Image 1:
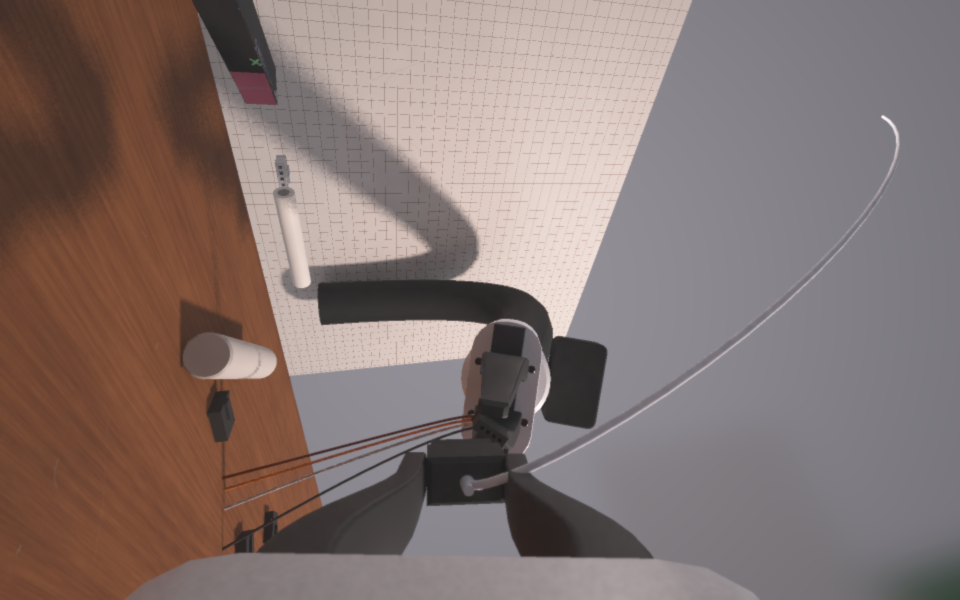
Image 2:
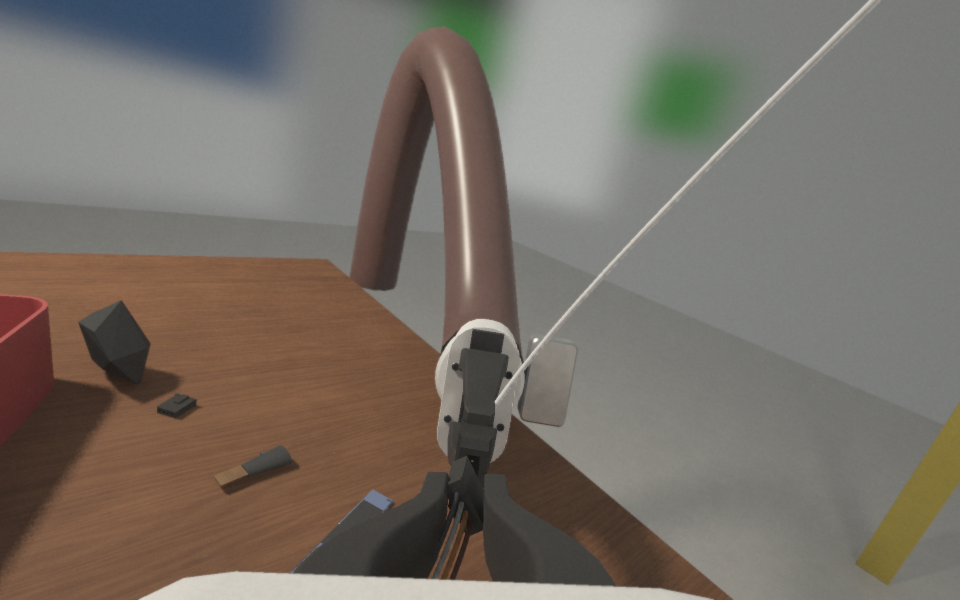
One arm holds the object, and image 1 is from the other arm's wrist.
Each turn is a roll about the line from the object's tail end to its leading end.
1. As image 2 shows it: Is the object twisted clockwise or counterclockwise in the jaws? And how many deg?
counterclockwise, 27 degrees
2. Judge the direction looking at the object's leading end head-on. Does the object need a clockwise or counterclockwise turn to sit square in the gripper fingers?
counterclockwise
